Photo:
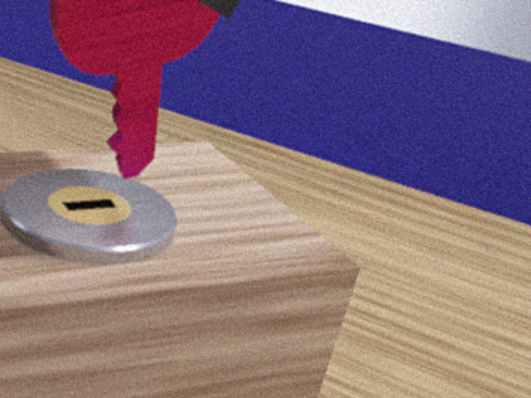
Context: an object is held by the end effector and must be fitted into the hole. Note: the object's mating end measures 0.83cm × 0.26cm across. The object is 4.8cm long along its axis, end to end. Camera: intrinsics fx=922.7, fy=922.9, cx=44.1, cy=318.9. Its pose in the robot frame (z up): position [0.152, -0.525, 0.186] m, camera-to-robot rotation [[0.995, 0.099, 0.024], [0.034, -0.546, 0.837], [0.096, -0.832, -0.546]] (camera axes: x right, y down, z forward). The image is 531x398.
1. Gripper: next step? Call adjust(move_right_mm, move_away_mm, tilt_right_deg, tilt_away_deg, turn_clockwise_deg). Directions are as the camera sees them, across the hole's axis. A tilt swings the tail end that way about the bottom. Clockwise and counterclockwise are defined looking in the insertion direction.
adjust(-5.7, -3.6, 5, 15, 0)

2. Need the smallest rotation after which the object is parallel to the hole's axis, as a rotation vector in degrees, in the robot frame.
[-14, 6, 0]

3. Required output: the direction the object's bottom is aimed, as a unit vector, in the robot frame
[0.10, 0.24, -0.96]

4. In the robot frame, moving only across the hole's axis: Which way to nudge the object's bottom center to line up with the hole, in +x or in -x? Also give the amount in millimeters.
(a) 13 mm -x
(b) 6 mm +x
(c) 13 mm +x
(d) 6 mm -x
d

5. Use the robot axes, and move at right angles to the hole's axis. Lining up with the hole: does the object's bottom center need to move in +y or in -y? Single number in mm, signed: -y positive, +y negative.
+3

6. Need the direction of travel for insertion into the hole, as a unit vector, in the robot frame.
[0.00, 0.00, -1.00]

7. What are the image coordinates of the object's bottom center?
(128, 173)

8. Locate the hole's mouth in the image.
(89, 205)

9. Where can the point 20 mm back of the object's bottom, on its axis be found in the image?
(134, 71)

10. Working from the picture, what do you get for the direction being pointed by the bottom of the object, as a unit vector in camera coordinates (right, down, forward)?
[0.02, 0.68, 0.73]

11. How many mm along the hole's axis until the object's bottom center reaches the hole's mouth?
5 mm

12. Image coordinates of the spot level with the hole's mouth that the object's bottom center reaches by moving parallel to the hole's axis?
(123, 200)

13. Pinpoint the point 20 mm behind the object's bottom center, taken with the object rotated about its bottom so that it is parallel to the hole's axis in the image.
(146, 58)

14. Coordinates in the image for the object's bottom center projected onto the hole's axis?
(93, 177)
